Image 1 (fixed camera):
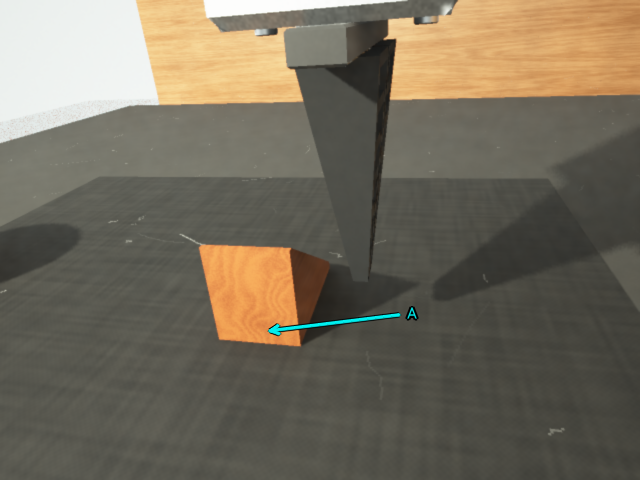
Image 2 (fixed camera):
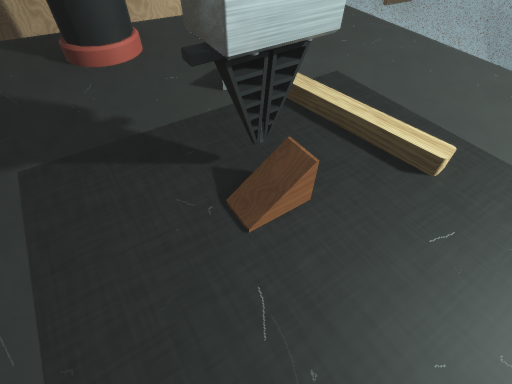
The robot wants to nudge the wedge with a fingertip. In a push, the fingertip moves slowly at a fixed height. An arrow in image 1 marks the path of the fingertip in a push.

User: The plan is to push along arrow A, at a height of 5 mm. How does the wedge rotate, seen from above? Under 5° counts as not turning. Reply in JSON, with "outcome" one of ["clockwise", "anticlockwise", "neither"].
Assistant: {"outcome": "clockwise"}
